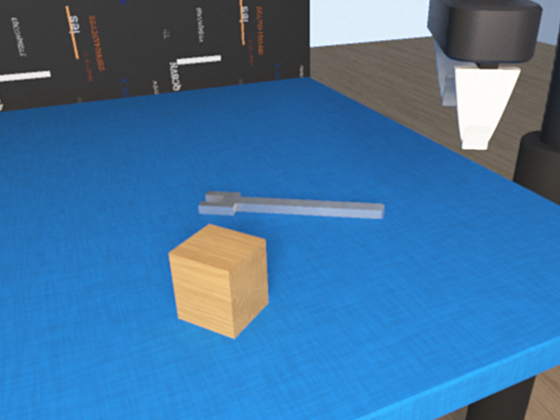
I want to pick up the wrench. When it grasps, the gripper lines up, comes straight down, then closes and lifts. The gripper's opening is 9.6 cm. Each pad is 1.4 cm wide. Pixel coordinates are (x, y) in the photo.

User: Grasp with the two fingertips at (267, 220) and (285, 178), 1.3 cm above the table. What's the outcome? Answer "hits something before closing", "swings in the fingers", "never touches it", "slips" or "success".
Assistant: never touches it
